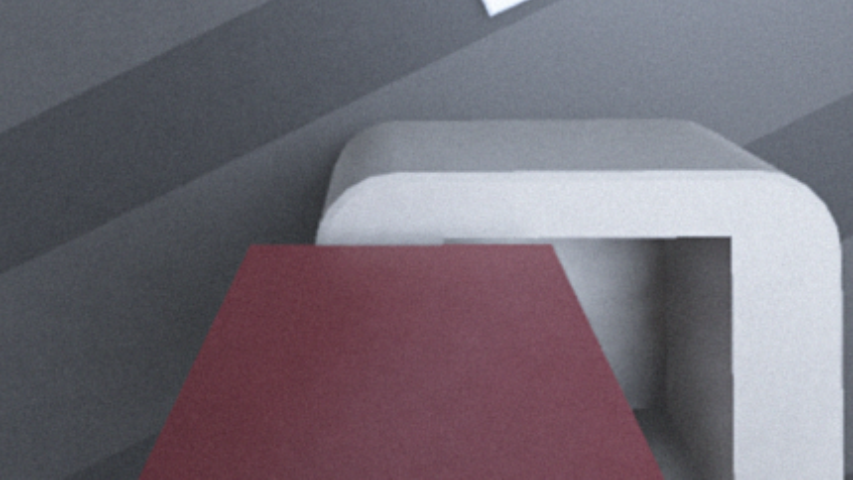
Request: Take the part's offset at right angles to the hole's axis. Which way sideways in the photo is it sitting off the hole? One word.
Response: left
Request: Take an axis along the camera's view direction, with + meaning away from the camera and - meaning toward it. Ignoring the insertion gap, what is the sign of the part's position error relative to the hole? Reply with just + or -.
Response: -
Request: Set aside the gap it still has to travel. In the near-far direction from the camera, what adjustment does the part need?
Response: Move it farther from the camera.
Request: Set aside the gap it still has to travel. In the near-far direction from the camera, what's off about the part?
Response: It's too near the camera.
